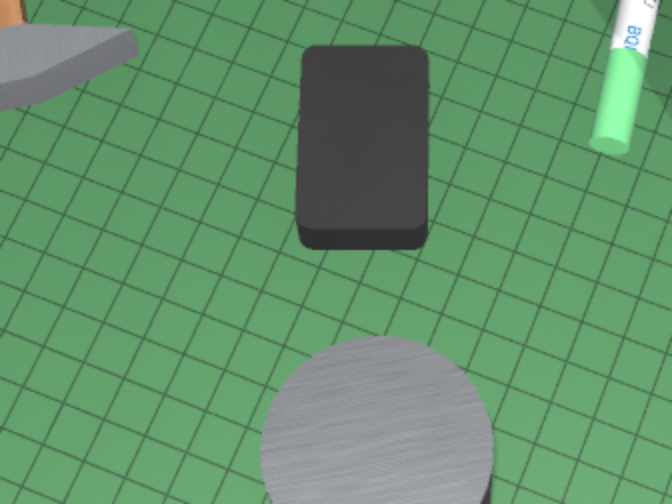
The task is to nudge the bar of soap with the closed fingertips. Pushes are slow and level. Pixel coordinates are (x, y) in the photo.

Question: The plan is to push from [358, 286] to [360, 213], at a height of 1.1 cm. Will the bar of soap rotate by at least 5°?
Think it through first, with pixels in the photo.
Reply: In the photo, it goes mostly up.
The center of mass is at [364, 146].
The push's line passes through the center of mass.
Pushing up, through the center of mass, slides it with almost no turn.
Answer: No.
